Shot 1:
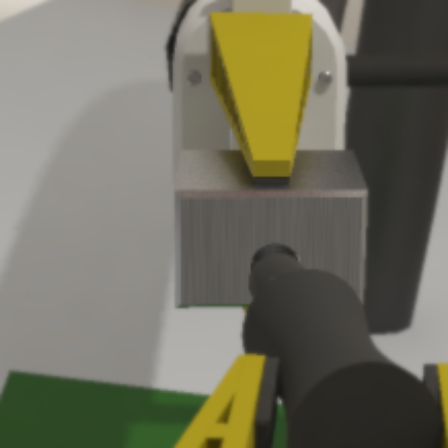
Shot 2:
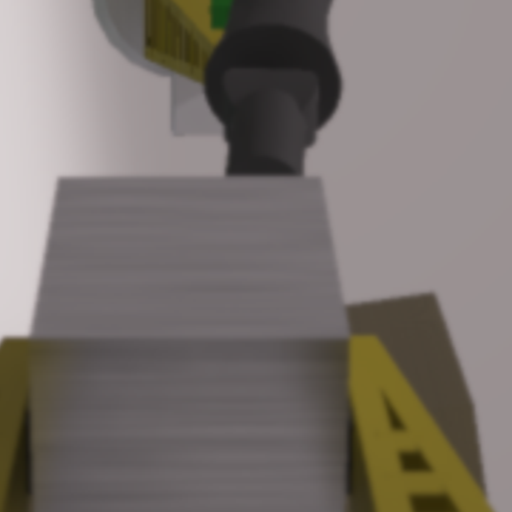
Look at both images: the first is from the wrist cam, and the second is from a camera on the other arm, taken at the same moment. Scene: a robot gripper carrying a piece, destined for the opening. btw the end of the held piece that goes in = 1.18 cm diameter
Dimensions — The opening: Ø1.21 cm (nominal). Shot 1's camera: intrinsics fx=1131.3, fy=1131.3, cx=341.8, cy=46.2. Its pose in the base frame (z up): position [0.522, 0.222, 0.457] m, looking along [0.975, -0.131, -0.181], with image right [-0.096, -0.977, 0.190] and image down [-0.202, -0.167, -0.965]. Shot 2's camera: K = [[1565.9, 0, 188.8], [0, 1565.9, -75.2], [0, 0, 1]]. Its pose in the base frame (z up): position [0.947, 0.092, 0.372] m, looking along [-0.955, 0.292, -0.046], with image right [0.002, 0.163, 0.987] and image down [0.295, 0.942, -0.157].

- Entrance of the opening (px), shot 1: (275, 268)
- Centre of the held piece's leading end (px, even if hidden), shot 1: (276, 280)
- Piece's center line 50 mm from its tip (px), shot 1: (329, 374)
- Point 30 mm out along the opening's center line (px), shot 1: (280, 321)
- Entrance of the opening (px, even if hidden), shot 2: (152, 340)
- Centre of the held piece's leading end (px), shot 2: (263, 188)
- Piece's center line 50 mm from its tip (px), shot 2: (277, 26)
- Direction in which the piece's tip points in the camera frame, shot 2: [-0.09, 0.42, -0.90]
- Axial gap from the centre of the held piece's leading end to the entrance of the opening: 43 mm
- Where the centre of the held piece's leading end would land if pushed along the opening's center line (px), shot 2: (279, 352)
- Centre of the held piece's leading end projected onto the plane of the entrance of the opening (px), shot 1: (269, 209)

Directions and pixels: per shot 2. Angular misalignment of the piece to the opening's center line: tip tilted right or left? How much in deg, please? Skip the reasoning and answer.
Left, 6°

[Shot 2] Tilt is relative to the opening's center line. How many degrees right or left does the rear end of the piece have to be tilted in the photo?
6° left.

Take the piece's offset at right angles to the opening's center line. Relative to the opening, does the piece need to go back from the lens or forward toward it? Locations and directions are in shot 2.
Forward toward the lens, 2 mm.

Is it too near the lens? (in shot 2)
No

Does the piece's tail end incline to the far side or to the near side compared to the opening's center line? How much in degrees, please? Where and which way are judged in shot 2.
Near side, 7°

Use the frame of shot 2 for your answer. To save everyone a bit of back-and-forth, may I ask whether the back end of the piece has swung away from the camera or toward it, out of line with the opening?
Toward
